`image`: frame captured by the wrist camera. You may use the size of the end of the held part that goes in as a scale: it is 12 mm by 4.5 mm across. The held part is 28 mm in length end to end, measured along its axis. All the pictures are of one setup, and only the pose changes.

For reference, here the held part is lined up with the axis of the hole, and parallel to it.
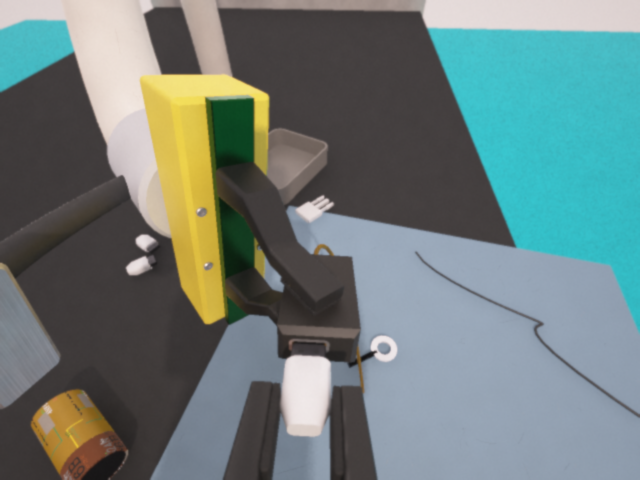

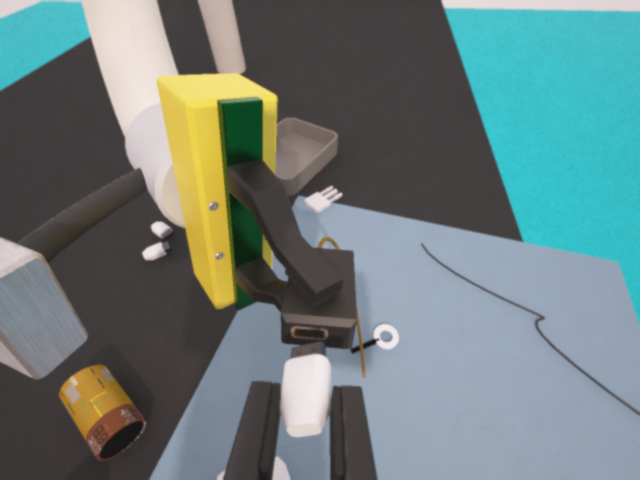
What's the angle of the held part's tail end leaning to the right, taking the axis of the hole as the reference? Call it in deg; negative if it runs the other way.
2.1

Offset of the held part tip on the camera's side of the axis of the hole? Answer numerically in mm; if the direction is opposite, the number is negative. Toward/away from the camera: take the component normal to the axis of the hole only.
5

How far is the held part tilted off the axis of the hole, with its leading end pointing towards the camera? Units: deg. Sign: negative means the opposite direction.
-2.7

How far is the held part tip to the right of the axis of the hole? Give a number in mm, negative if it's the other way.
0

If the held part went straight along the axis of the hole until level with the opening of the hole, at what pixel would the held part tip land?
(311, 325)

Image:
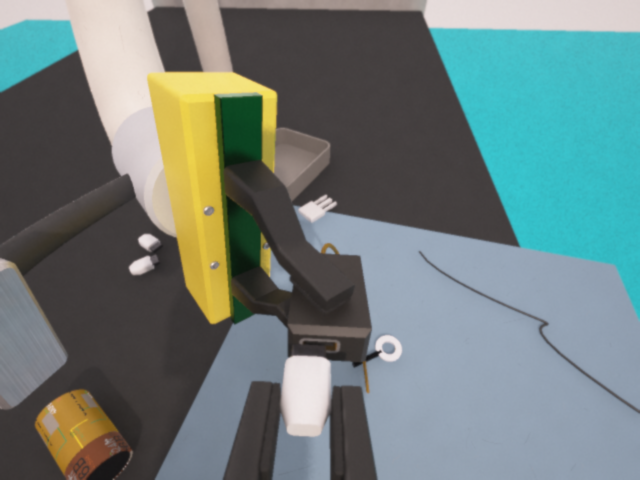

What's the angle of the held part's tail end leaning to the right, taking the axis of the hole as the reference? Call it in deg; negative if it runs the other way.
0.0

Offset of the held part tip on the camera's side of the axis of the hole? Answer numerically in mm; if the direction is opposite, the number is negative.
-1

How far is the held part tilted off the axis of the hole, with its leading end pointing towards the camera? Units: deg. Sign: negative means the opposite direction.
-0.8

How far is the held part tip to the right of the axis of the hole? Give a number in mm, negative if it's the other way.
-4

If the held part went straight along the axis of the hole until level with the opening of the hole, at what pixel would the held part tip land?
(308, 348)

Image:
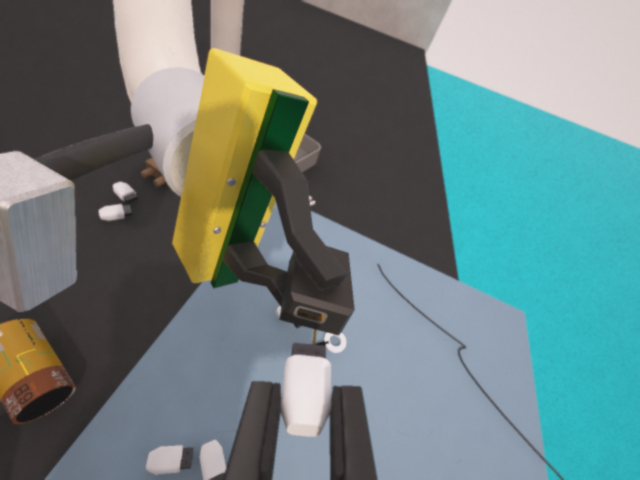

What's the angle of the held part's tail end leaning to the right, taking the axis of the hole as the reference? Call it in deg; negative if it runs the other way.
0.0

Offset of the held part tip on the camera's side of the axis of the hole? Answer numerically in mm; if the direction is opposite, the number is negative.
8

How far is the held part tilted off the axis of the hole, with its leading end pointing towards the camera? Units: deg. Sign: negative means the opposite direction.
0.0

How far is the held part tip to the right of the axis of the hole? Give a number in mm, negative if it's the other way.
0

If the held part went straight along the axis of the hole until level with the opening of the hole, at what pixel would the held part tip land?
(311, 300)

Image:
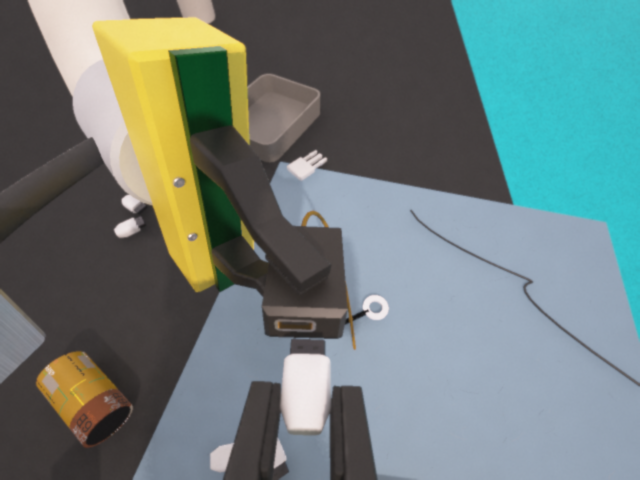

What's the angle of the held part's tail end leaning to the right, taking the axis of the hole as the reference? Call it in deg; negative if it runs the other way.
-0.1

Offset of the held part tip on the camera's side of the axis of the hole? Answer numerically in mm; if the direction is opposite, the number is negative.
-3

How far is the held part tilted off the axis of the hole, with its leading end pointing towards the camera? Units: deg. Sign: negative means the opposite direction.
0.2

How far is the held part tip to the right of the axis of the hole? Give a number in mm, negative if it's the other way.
5

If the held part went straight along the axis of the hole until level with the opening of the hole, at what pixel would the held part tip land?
(308, 331)

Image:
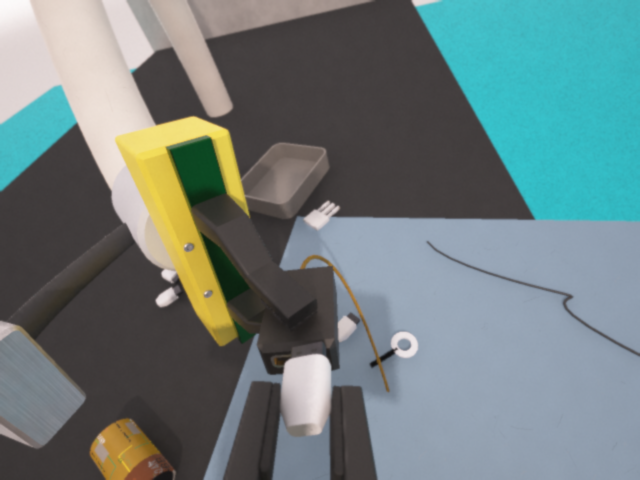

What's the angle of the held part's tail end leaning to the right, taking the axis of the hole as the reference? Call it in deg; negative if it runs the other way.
0.0

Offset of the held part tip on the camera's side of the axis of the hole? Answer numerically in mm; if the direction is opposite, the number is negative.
11

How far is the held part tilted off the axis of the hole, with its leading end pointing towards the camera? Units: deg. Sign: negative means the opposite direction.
0.0

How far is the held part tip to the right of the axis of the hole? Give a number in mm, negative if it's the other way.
6

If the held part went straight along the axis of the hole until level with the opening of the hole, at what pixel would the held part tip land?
(309, 343)

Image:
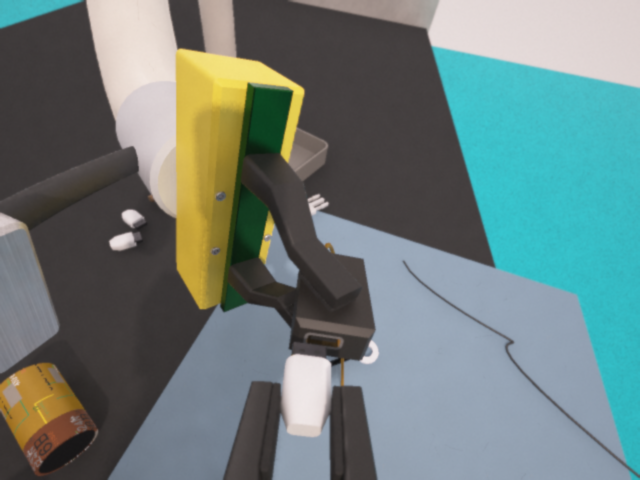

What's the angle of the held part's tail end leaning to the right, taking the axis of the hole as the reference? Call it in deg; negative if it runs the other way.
-0.1

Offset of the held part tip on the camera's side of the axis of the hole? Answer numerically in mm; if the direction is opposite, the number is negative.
1

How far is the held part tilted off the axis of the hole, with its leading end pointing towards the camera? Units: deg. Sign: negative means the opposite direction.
0.4

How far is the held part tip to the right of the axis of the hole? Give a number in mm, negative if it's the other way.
-5

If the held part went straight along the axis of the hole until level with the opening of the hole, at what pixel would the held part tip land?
(309, 339)

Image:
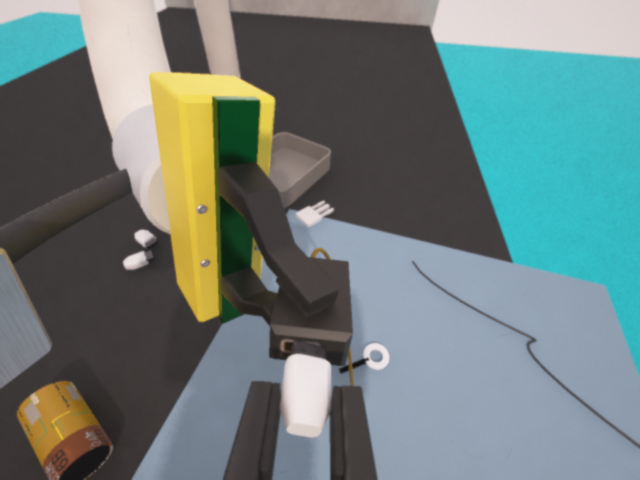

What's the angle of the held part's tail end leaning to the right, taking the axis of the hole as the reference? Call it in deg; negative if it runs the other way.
1.6

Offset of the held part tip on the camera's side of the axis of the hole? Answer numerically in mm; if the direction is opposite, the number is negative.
1

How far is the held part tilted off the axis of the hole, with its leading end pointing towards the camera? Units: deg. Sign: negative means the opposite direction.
1.0

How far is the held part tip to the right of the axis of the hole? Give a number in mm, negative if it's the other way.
3

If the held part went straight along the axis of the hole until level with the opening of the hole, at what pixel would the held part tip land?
(309, 346)
